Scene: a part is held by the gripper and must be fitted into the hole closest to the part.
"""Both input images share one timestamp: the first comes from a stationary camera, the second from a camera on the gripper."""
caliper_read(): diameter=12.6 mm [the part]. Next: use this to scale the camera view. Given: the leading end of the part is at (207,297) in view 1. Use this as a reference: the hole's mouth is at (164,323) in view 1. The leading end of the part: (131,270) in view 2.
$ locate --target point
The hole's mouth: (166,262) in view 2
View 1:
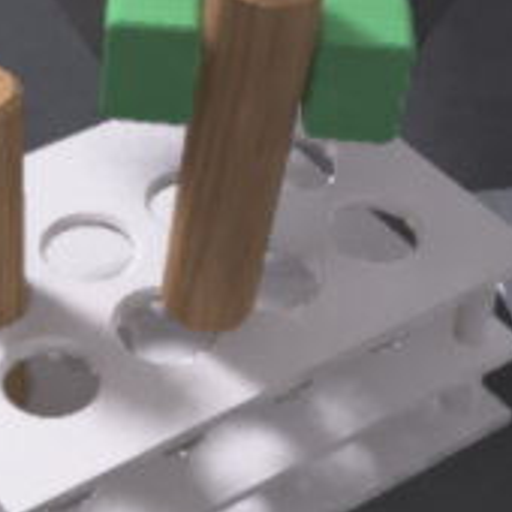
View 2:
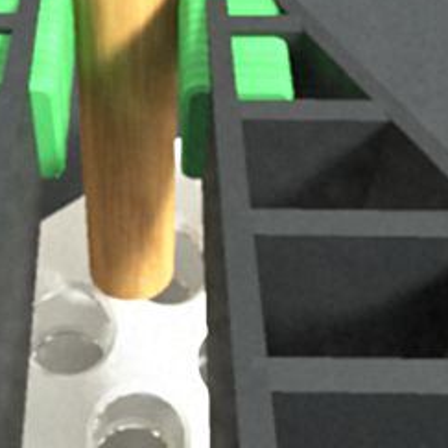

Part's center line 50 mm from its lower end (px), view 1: (252,58)
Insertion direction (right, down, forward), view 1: [0.02, 0.83, 0.55]
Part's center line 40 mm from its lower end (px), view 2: (127,67)
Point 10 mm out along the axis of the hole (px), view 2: (171,233)
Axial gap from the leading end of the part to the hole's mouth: 2.6 mm
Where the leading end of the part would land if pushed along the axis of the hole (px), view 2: (130,278)
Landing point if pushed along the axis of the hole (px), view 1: (206,311)
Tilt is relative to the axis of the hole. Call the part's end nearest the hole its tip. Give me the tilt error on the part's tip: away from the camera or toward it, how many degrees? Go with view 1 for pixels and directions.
Away from the camera, 14°
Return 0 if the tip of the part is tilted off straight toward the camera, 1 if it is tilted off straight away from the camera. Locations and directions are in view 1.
1
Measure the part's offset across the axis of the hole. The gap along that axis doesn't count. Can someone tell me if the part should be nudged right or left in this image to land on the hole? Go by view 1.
It should be nudged left.
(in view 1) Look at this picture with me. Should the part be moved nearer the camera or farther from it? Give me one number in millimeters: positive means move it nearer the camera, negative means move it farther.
+2.8 mm
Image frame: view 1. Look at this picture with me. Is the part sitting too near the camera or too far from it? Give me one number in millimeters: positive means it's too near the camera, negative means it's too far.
-2.8 mm
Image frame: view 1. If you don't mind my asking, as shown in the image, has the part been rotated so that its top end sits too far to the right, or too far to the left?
Its top end sits 4° too far to the right.
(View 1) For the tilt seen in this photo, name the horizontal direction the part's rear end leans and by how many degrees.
Right, 4°
